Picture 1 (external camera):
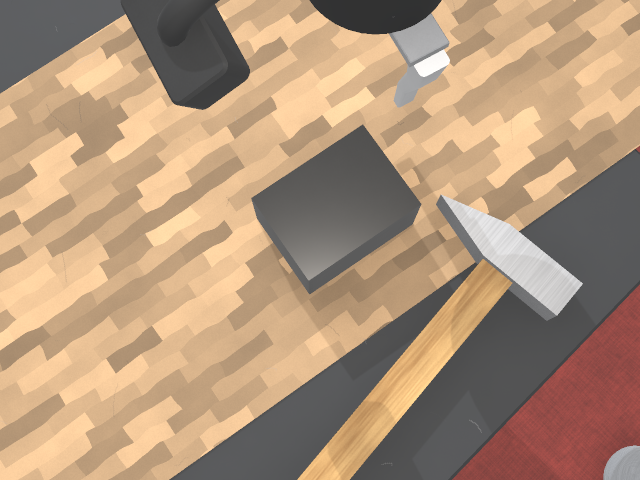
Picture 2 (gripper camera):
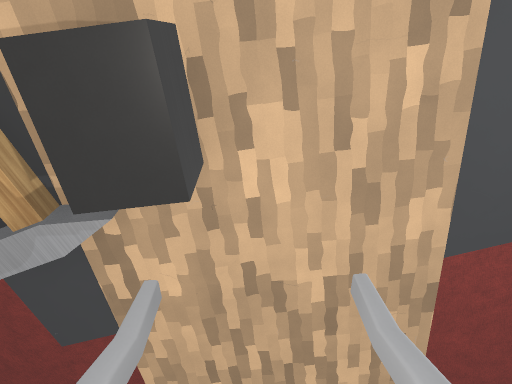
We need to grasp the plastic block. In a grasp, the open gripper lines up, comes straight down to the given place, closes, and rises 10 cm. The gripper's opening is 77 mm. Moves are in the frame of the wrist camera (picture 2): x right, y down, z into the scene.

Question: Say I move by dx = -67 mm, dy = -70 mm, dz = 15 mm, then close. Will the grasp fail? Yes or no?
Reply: No

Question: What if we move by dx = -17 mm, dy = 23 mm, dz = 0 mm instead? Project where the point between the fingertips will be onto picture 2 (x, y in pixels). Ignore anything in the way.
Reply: (213, 343)

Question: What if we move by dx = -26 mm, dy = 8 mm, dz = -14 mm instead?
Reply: (182, 320)

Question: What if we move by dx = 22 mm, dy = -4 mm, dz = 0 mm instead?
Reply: (311, 276)

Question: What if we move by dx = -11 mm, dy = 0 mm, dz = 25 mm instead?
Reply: (232, 271)

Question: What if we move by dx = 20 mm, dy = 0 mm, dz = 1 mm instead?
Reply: (304, 286)

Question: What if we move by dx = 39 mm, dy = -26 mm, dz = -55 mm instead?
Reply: (432, 244)

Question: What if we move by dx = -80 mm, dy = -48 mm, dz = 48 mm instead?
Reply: (112, 174)

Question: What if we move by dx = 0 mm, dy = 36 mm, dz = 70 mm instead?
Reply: (256, 309)
